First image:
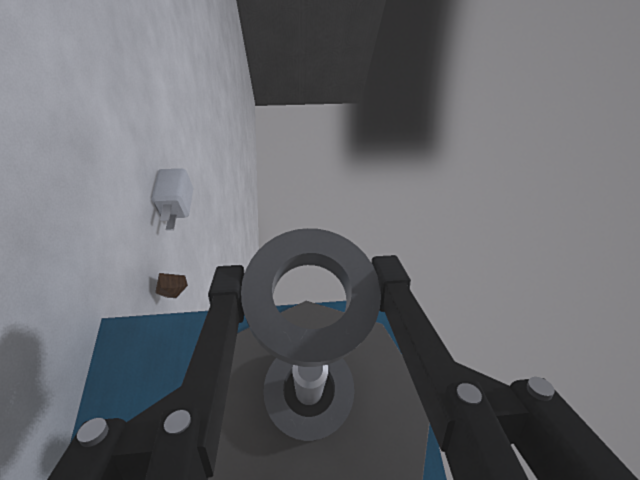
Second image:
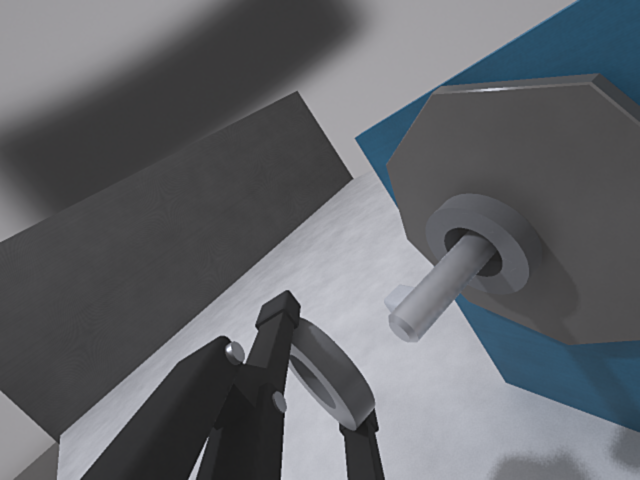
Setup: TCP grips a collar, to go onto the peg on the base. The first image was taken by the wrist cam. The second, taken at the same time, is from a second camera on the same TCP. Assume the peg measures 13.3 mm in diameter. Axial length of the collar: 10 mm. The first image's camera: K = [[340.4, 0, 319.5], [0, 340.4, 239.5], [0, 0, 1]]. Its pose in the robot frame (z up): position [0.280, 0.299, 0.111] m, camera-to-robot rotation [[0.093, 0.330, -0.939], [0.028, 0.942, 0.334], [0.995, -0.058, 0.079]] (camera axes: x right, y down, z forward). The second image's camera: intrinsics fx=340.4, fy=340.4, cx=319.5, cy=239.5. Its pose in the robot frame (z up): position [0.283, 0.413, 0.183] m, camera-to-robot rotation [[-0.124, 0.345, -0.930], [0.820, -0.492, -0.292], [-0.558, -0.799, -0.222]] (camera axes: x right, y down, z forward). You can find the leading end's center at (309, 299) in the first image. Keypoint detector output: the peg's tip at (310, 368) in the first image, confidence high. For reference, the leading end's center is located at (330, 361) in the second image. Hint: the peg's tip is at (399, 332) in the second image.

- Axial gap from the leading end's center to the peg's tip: 22.3 mm
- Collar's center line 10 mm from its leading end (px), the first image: (312, 289)
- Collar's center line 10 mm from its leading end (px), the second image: (311, 381)
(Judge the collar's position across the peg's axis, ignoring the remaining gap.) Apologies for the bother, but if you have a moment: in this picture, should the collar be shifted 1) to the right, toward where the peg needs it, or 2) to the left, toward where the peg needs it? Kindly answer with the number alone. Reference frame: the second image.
1
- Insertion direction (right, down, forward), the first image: [-0.04, 0.53, 0.85]
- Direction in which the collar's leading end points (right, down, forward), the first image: [-0.10, 0.46, 0.88]
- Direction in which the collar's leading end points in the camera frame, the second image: [0.71, -0.55, 0.43]
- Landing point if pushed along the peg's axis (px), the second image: (369, 321)
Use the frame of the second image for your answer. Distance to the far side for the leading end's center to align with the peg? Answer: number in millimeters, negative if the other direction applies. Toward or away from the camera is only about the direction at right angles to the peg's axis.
-14.7
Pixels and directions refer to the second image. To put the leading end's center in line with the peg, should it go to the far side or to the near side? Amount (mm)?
Near side, 14.7 mm
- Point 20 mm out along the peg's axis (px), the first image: (311, 355)
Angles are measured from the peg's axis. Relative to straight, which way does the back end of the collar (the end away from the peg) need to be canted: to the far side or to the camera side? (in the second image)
Far side
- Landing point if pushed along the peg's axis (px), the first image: (309, 320)
